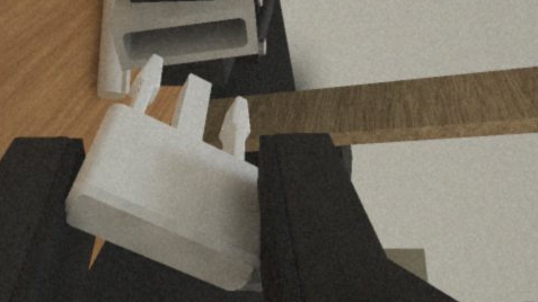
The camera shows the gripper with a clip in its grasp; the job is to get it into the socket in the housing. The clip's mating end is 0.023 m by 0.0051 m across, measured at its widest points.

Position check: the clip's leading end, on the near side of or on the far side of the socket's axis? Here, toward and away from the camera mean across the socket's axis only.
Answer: far side
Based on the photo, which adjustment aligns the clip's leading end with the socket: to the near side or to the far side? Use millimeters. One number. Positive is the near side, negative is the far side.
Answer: 6.3
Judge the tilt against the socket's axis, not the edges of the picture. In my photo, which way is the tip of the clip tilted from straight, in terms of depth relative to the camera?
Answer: Away from the camera
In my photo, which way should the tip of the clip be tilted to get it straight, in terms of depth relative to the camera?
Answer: Toward the camera
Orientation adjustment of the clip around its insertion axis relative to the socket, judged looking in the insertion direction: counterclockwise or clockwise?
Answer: counterclockwise
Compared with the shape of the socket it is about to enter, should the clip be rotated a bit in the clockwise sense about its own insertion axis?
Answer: No
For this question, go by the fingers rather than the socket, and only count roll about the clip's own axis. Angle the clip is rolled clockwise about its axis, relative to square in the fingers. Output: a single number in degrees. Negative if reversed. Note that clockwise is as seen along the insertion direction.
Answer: 28
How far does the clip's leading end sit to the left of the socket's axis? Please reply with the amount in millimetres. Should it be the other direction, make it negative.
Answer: -2.2
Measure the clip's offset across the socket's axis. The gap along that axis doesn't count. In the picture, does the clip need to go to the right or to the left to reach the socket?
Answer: It needs to go to the left.
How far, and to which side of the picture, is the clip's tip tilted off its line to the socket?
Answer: 6° to the right
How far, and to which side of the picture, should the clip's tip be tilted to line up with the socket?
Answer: 6° to the left
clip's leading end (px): [195, 87]
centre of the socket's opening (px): [185, 40]
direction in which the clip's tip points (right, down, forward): [0.09, -0.58, 0.81]
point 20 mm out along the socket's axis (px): [183, 101]
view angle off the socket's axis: 31 deg
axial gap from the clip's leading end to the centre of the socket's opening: 7.1 mm
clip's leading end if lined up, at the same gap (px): [184, 59]
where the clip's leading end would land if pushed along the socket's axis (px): [195, 67]
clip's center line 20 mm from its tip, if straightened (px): [195, 156]
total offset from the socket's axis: 6.6 mm
